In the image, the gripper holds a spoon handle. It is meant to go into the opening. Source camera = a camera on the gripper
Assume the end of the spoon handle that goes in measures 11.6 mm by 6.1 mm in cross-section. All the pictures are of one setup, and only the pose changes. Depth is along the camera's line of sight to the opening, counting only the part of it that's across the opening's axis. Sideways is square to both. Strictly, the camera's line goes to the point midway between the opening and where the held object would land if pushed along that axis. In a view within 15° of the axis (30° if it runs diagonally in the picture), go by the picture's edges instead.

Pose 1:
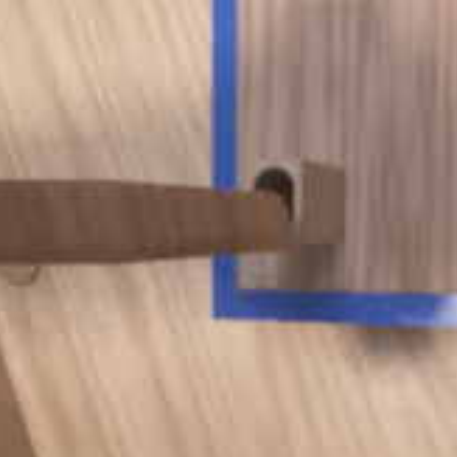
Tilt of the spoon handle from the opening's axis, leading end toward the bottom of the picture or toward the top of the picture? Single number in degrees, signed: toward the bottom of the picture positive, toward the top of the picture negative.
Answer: 0
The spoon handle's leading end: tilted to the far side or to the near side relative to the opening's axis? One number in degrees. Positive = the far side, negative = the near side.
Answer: -4
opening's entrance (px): [273, 201]
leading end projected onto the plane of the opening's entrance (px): [298, 221]

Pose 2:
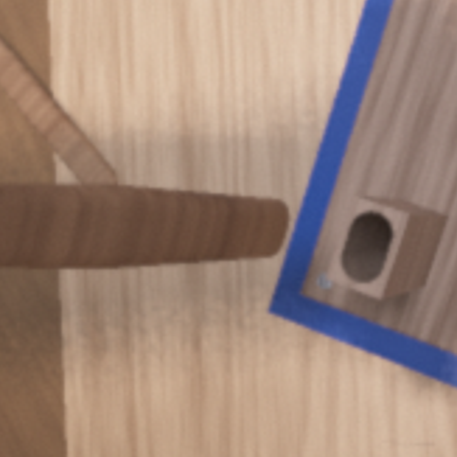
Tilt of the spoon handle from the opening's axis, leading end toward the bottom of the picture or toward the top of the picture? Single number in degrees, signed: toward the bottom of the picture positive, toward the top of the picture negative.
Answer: 1
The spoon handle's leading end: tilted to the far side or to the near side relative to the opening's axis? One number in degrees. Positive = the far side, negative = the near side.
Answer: 0
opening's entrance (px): [366, 247]
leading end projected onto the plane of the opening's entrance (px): [293, 228]

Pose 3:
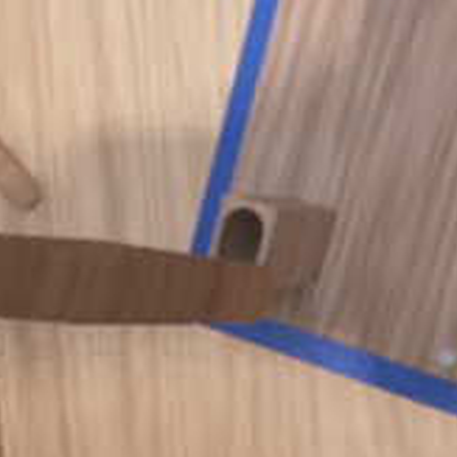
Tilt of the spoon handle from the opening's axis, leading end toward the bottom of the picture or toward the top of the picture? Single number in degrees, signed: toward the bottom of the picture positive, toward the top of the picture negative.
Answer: 6
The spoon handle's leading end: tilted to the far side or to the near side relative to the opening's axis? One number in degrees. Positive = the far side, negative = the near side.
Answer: 3
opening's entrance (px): [239, 243]
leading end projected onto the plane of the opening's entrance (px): [270, 293]

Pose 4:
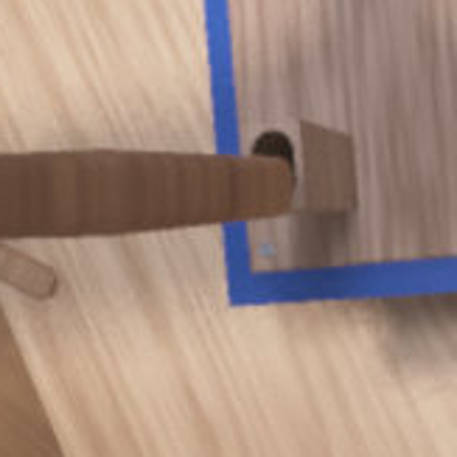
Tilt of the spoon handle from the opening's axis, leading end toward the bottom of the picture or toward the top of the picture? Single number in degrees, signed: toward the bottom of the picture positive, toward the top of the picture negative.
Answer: -3
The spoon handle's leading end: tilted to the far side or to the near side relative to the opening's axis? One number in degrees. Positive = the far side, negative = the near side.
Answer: -1
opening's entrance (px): [273, 166]
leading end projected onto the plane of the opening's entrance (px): [289, 187]

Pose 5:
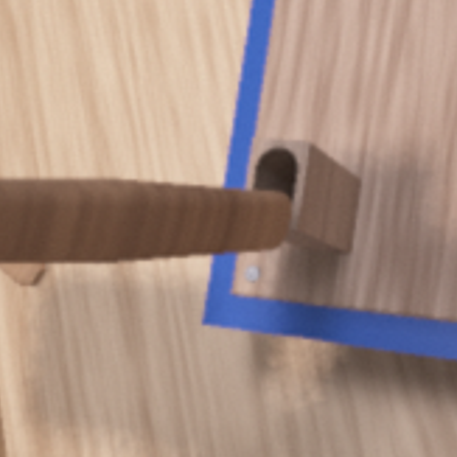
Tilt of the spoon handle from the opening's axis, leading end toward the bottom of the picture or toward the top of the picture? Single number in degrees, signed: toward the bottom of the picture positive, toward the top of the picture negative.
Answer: -9
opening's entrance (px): [274, 182]
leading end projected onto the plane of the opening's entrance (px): [282, 221]
